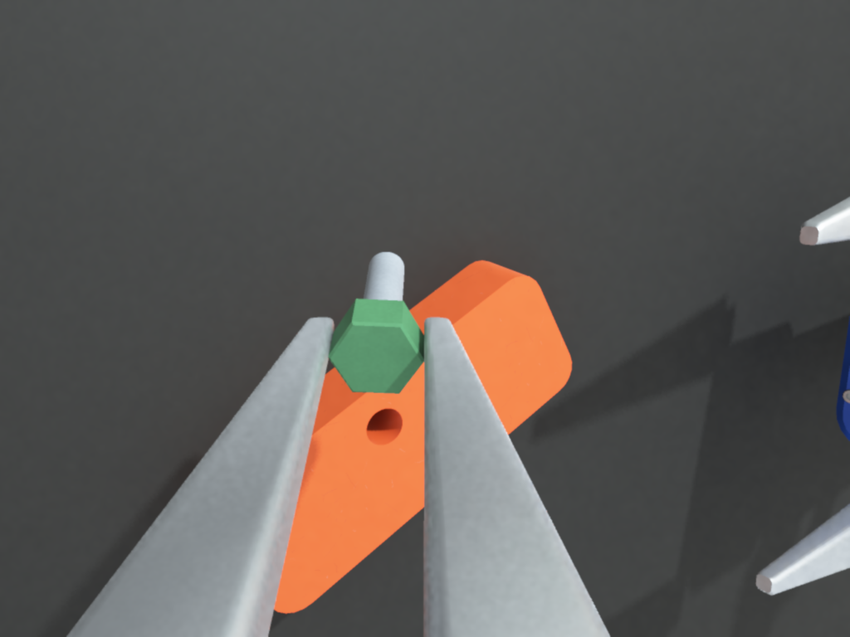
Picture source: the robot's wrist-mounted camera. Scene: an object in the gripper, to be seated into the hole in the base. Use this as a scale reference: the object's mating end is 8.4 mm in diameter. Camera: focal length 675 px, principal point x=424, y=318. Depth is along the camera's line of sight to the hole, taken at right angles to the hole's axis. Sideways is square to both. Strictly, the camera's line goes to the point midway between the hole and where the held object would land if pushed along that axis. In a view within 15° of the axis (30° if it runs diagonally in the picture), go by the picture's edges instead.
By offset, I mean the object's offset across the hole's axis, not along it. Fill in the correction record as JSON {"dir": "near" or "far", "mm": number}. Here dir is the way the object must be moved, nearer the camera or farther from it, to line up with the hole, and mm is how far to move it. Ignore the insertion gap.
{"dir": "far", "mm": 31.0}
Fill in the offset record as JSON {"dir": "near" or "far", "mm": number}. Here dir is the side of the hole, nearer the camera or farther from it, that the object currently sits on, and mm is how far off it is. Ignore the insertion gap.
{"dir": "near", "mm": 31.0}
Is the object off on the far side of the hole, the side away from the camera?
No
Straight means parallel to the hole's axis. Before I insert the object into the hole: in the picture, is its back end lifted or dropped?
Dropped
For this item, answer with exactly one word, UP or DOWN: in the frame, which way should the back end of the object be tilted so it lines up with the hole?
UP
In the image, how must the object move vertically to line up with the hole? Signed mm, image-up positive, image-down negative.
-32.5 mm
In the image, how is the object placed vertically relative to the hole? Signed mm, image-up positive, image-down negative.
+32.5 mm
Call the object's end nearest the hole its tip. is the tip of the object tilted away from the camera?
yes
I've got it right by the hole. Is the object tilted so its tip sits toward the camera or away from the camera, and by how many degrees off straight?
Tip away from the camera, 13.6°
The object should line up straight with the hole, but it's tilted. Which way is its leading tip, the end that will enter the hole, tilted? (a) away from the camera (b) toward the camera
a
